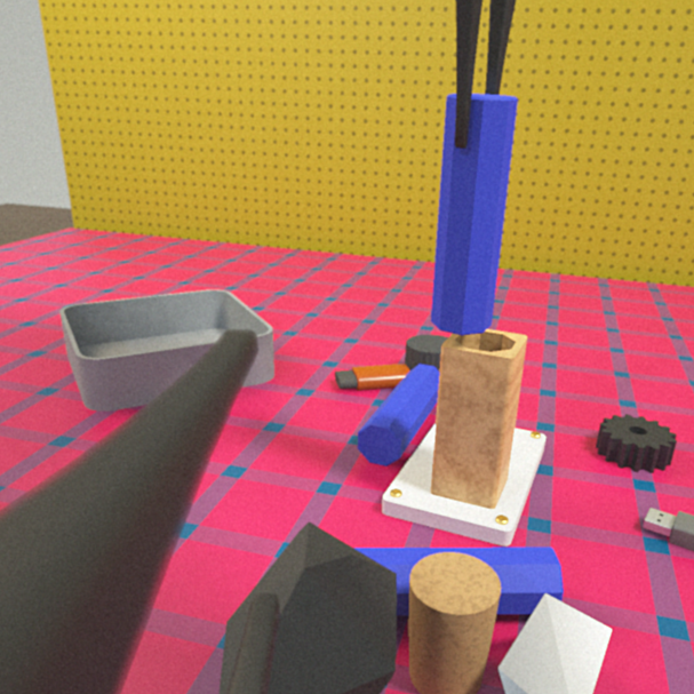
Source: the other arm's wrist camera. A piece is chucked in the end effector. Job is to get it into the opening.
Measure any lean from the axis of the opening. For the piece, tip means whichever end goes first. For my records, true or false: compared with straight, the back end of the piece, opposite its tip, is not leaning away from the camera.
True
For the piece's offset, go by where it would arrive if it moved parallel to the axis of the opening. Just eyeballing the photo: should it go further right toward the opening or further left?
It should go further right.
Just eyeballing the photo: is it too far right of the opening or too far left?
It's too far left.
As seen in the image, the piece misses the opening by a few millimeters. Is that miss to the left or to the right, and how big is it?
To the left, 11.2 mm
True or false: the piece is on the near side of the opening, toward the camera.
True
